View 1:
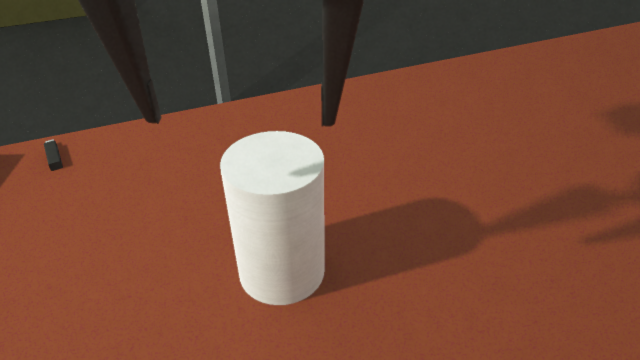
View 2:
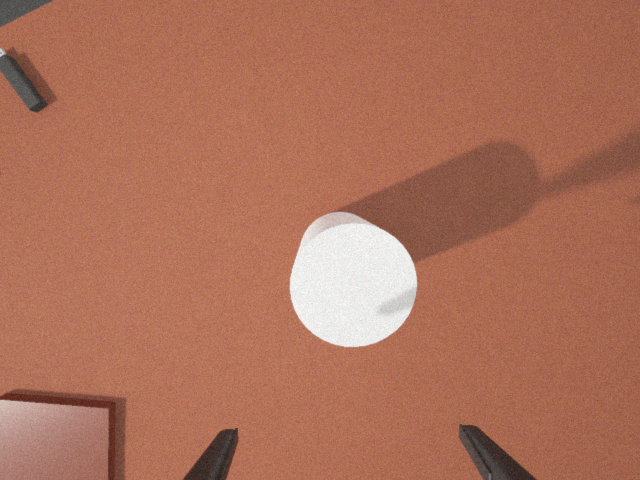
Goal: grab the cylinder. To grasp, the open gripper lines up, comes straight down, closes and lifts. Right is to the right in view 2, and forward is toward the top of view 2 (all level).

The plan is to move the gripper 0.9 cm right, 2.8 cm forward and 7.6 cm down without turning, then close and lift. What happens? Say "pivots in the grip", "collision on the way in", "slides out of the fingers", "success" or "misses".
success
